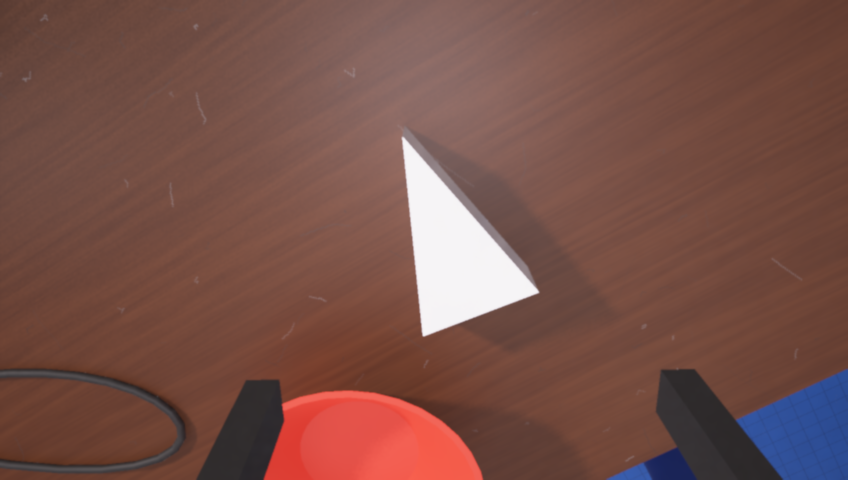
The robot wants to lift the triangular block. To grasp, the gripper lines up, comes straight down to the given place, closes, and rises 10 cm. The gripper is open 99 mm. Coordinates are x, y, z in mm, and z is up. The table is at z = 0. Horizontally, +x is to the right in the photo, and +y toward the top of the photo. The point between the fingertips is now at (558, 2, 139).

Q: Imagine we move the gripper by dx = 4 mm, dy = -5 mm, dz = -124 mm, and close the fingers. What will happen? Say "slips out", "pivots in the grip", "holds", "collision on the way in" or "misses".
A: holds

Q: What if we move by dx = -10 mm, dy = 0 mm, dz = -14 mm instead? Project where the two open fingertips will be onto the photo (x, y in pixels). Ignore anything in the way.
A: (259, 369) and (602, 360)

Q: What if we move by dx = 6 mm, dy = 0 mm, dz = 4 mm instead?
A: (302, 405) and (684, 396)

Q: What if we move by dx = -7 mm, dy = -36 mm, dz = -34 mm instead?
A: (293, 427) and (584, 420)

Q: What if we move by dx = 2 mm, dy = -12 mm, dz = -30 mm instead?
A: (314, 372) and (623, 364)
